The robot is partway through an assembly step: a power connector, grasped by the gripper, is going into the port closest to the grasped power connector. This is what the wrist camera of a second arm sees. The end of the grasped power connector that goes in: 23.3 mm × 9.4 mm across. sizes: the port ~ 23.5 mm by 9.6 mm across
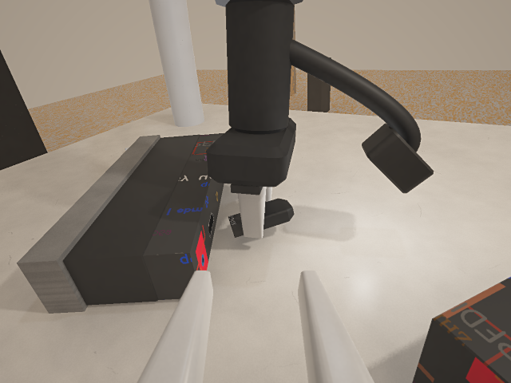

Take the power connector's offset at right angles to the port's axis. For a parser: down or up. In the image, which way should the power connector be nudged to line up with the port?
up
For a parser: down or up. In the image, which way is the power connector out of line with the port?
down
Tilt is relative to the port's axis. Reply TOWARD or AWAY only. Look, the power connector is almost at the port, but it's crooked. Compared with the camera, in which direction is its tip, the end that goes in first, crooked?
TOWARD
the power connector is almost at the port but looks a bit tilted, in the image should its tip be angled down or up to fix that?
its tip should be angled up.
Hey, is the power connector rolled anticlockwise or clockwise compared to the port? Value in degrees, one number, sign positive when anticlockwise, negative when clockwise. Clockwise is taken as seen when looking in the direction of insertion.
-6
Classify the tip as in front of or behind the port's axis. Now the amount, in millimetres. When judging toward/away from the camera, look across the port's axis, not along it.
Hard to tell from this view: probably between 14 mm in front and 3 mm behind. A closer look or another angle would help.
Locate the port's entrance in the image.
(211, 223)
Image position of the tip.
(231, 226)
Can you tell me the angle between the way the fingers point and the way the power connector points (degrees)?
77
